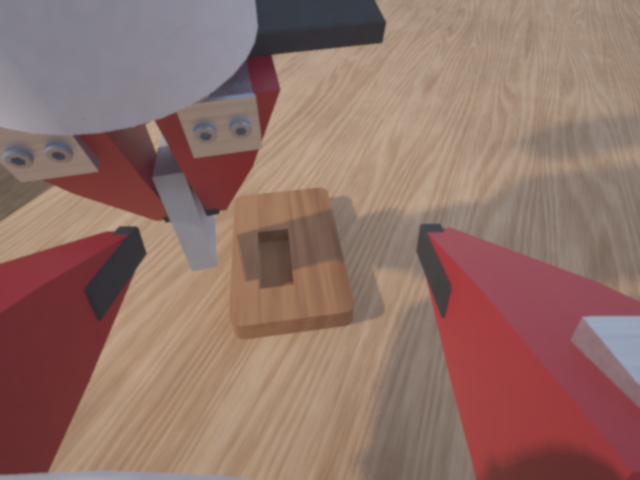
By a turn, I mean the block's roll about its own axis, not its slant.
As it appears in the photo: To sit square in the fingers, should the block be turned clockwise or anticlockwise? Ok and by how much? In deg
0 degrees
